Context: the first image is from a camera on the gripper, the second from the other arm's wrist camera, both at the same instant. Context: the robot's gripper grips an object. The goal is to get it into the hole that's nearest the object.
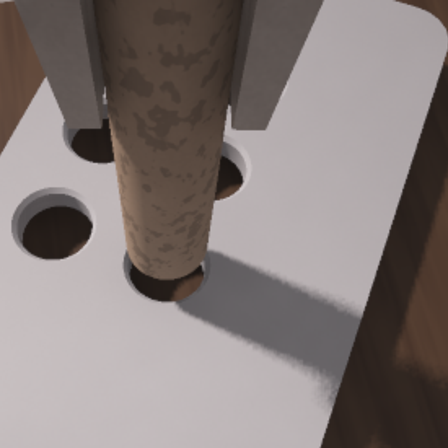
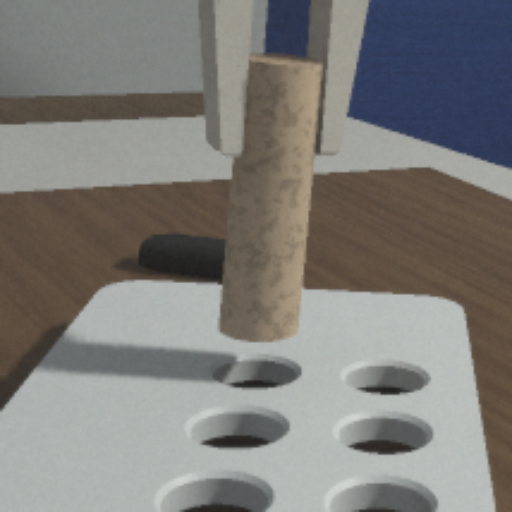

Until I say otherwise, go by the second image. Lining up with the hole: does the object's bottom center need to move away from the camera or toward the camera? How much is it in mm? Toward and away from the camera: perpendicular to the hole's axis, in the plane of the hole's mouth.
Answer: 0.4 mm toward
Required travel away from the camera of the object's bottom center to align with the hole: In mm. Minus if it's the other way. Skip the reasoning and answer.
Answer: -0.4
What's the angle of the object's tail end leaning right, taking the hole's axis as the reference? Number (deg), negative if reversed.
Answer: 0
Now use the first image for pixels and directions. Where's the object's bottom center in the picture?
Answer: (167, 243)
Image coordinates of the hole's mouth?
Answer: (166, 264)
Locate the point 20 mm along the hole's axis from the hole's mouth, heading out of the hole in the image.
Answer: (167, 214)
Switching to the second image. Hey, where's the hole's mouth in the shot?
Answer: (255, 370)
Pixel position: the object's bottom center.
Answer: (258, 328)
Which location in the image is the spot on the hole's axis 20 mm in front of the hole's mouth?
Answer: (262, 286)
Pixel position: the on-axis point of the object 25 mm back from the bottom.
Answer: (268, 222)
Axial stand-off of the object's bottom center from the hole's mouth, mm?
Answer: 10.1 mm
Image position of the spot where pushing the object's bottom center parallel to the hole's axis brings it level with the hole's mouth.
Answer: (255, 370)
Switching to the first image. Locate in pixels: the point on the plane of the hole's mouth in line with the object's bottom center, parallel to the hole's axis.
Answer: (166, 266)
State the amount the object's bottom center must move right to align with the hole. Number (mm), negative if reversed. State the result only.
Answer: 0.0
